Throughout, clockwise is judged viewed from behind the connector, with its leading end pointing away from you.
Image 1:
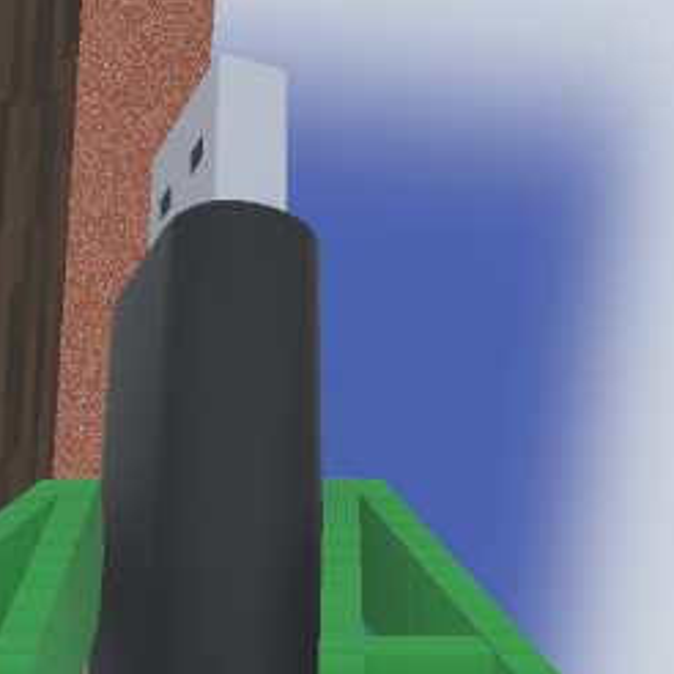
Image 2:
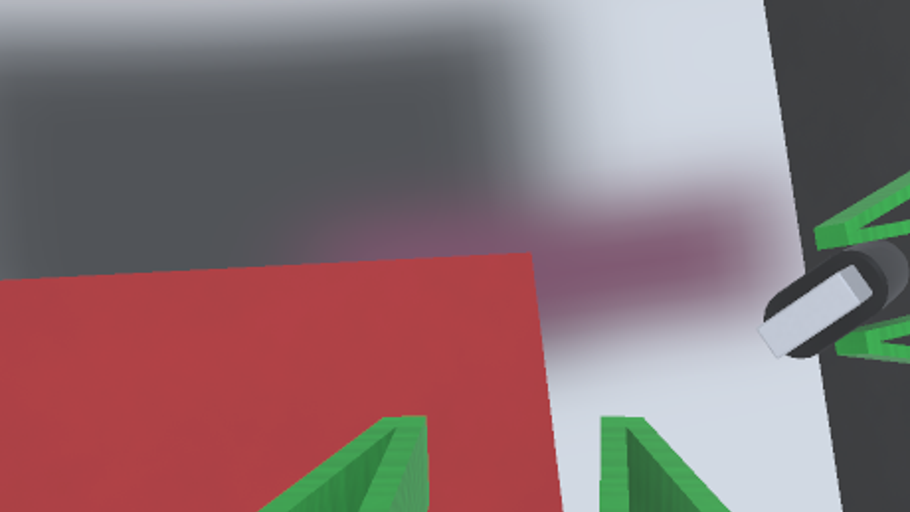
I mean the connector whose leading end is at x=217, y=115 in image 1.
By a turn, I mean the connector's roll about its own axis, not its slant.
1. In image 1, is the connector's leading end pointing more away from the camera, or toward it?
away
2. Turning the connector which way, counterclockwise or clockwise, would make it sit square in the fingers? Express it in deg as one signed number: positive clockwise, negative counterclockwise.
-25
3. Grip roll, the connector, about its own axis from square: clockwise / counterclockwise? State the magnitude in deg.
clockwise, 25 deg
